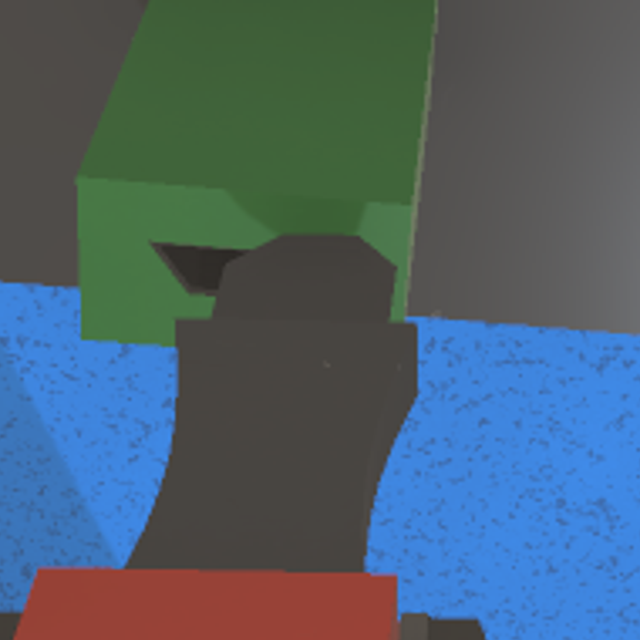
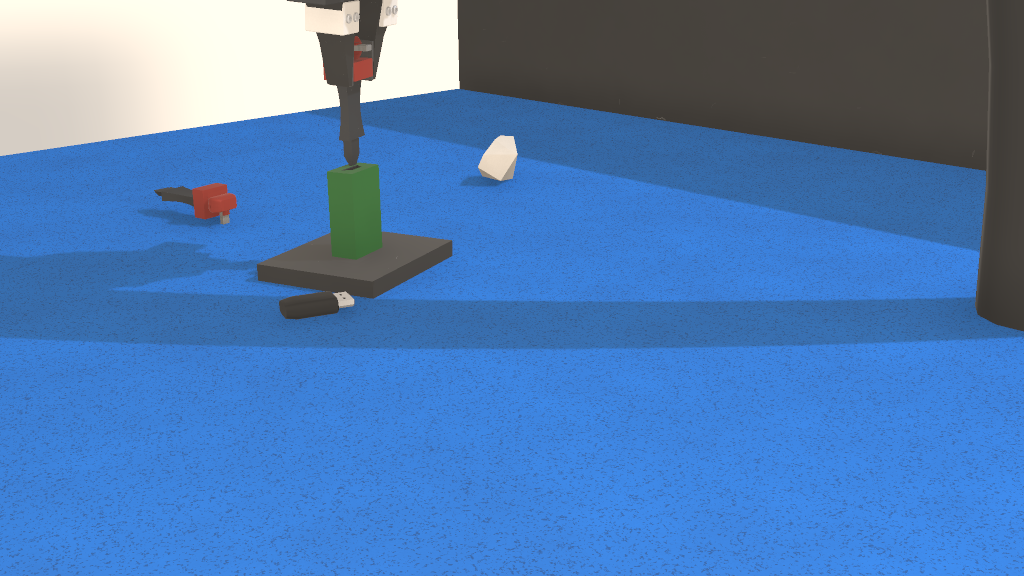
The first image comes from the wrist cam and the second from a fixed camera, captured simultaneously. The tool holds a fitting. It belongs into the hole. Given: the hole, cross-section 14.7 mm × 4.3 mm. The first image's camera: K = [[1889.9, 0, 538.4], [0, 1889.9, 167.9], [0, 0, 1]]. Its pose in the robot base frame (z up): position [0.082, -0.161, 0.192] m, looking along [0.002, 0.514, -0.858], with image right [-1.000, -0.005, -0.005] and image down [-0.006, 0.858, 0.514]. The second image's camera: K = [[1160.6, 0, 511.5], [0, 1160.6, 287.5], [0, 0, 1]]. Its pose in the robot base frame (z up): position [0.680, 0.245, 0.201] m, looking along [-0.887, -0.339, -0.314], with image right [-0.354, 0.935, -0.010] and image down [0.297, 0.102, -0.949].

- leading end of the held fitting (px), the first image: (321, 243)
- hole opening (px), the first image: (243, 274)
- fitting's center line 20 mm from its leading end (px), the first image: (290, 390)
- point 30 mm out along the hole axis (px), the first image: (184, 510)
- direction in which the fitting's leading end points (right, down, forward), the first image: [0.02, -0.52, 0.86]
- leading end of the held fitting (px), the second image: (353, 164)
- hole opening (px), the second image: (353, 167)
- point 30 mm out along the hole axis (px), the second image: (350, 115)
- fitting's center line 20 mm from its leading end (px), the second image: (351, 130)
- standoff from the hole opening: 0.2 mm
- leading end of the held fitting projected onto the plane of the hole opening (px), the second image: (353, 165)
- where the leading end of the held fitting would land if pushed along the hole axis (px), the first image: (321, 242)
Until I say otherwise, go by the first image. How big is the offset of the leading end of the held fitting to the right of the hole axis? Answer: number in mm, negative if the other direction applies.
5.8
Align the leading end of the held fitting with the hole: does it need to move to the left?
yes
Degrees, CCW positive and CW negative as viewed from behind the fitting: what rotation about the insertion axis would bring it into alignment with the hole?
-5°
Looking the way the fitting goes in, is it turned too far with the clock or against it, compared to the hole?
Against it
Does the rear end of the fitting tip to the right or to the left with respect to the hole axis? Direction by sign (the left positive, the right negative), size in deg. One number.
1
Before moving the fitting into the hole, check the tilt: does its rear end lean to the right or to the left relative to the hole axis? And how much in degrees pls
1° left
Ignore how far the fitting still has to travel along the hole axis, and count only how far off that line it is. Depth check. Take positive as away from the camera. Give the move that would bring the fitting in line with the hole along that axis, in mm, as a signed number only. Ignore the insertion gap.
+4.9
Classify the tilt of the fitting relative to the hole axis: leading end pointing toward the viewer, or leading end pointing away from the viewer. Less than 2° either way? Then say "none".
none
